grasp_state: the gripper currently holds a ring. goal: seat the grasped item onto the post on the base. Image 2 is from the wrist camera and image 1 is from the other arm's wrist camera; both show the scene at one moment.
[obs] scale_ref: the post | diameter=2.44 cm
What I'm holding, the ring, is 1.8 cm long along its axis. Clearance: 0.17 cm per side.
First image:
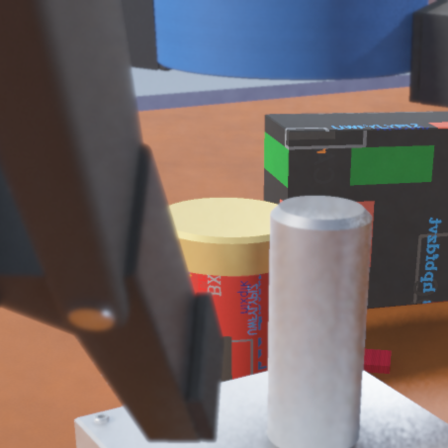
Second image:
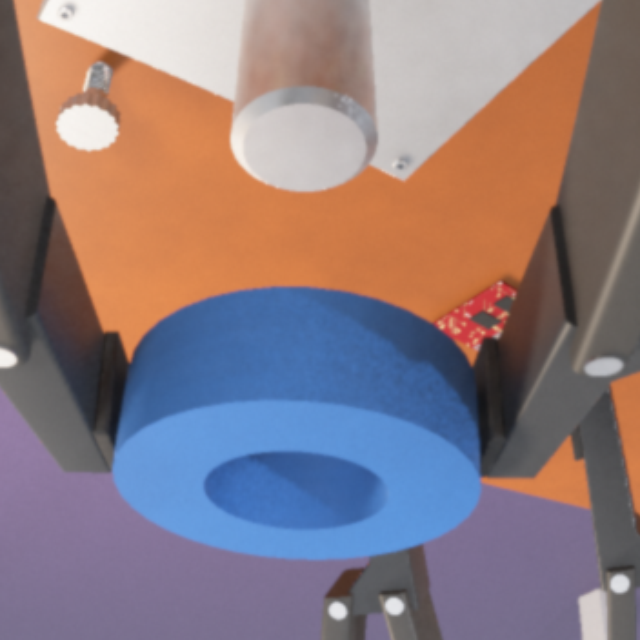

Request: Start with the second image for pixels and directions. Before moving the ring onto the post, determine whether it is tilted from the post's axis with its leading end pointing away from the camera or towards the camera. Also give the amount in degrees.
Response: 0°

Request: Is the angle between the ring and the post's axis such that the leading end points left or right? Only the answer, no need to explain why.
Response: Right

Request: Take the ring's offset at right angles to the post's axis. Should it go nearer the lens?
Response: Yes

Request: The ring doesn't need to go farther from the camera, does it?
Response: No, it doesn't.
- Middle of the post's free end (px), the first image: (321, 207)
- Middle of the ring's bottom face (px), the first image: (292, 61)
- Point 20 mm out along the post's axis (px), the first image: (324, 122)
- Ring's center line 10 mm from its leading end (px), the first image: (292, 10)
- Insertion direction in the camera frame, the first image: [-0.06, 0.90, 0.43]
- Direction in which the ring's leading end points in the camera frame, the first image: [-0.02, 0.91, 0.42]
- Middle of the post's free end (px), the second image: (304, 149)
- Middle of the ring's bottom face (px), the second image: (301, 390)
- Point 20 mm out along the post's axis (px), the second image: (302, 242)
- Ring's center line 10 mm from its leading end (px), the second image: (298, 446)
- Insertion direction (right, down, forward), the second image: [0.01, -0.87, 0.49]
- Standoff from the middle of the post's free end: 35.2 mm
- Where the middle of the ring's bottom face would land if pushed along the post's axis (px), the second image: (304, 221)
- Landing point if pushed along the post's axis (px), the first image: (289, 226)

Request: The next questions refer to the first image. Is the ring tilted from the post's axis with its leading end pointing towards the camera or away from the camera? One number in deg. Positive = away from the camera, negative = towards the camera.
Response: -1

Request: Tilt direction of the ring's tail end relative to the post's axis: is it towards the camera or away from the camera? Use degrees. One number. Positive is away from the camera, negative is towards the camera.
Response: 1
